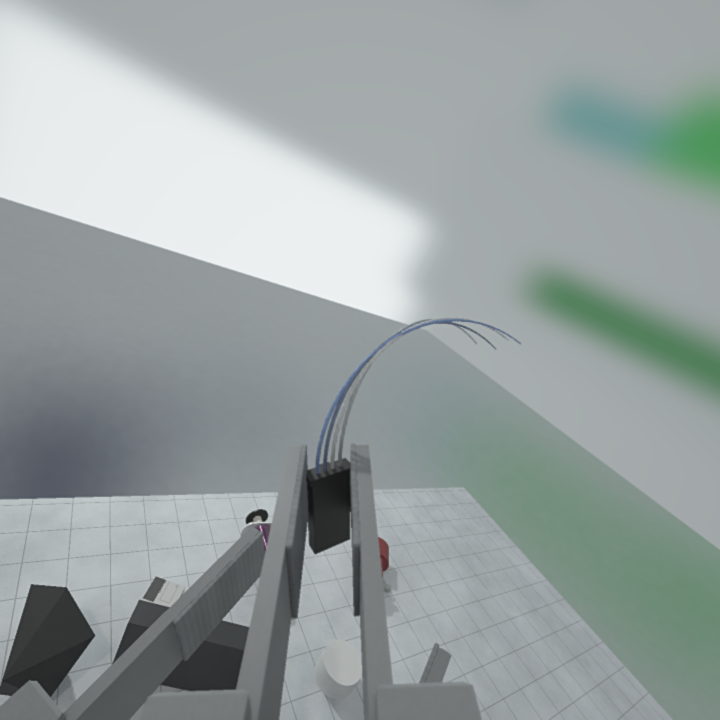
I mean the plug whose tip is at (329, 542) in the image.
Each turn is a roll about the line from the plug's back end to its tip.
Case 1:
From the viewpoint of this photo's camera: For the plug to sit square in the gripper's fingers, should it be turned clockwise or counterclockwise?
clockwise
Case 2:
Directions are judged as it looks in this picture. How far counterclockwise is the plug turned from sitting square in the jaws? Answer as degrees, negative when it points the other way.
+28
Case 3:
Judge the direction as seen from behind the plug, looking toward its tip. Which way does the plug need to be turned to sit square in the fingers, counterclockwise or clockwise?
clockwise
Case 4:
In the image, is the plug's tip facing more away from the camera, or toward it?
away
